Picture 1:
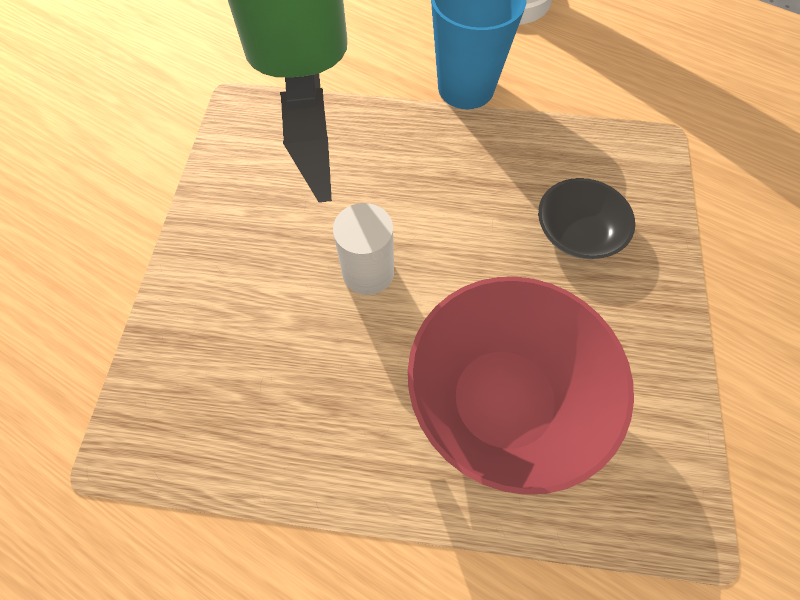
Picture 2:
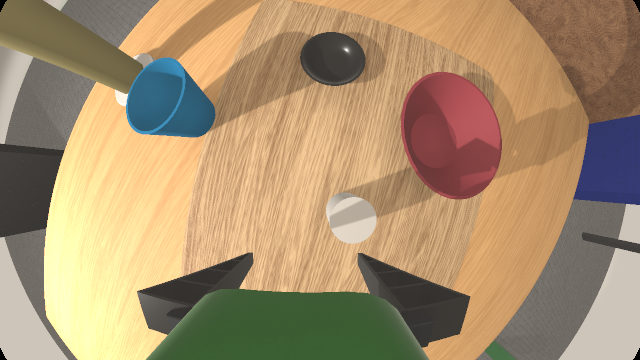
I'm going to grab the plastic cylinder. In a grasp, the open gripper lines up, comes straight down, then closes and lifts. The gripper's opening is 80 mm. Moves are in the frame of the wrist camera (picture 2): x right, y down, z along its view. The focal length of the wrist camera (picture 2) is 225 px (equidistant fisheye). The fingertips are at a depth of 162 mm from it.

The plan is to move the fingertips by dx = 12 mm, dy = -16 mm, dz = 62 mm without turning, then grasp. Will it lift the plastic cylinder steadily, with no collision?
No

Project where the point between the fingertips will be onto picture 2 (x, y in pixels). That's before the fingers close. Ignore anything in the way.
[320, 223]

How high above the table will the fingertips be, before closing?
42 mm

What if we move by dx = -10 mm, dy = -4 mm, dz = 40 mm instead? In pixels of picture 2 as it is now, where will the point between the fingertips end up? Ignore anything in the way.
[296, 240]

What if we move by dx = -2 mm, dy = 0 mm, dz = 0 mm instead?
[302, 259]

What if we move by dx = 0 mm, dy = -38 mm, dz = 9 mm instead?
[305, 207]

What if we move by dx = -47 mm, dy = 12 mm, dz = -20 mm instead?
[237, 281]

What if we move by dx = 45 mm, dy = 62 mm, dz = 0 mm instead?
[359, 324]

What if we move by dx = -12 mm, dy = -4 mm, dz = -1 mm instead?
[289, 255]

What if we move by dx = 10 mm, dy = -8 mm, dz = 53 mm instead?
[319, 233]

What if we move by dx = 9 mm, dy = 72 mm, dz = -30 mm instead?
[316, 356]
